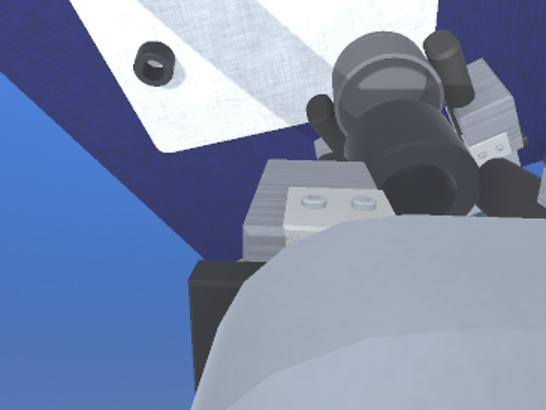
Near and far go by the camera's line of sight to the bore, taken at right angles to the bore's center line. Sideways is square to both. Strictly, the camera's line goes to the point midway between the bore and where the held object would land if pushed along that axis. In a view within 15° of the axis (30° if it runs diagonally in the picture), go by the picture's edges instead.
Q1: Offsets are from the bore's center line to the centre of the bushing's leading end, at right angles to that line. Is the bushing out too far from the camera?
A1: Yes
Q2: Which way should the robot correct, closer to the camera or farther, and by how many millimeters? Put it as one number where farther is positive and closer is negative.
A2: -6.0 mm
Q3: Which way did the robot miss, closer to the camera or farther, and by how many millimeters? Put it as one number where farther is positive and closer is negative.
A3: +6.0 mm
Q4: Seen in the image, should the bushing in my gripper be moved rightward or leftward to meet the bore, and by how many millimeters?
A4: Rightward, 2.1 mm
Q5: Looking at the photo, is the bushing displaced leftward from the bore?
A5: Yes
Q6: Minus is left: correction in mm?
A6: 2.1 mm
